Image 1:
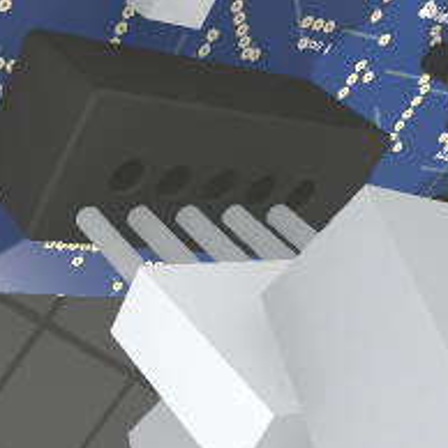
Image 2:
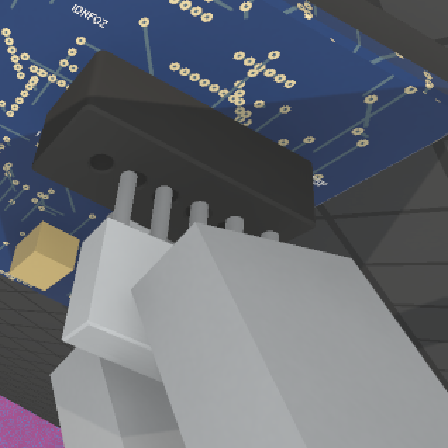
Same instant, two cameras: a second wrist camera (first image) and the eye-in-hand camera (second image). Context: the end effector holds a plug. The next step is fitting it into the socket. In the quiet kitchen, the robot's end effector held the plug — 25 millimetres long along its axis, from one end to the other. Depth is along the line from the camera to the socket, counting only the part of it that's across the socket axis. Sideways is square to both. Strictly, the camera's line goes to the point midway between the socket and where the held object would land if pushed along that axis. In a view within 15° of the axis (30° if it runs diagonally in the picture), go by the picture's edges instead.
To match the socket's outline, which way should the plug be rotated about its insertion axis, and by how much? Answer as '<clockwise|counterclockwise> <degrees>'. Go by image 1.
clockwise 6
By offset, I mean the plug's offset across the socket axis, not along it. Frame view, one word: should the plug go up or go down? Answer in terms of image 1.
up
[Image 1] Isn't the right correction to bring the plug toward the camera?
No
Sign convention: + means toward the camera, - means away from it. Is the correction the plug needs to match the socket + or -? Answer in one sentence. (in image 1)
The correction is -.
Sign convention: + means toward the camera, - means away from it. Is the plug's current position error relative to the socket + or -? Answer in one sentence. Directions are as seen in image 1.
The error is +.
